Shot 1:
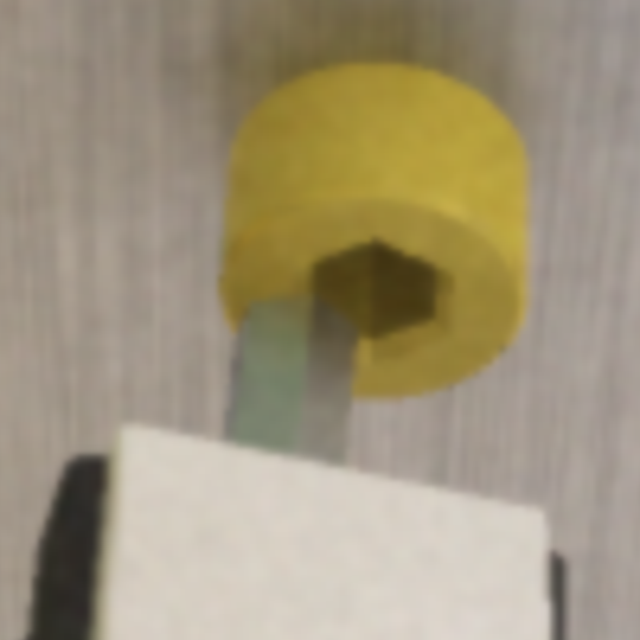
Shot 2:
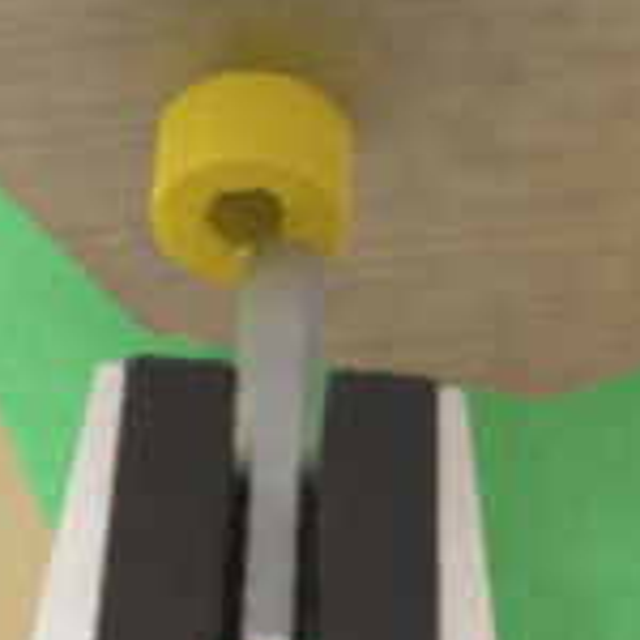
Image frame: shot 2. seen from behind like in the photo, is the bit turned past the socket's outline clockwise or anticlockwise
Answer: clockwise

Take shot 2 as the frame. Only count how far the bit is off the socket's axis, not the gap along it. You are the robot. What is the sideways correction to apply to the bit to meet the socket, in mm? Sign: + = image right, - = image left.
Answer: -2 mm

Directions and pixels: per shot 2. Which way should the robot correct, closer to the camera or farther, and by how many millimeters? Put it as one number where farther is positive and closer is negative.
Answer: -3 mm

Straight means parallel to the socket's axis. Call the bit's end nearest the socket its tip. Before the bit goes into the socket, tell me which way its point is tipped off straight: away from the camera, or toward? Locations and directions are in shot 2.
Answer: Toward

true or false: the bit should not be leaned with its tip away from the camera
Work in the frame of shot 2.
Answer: false
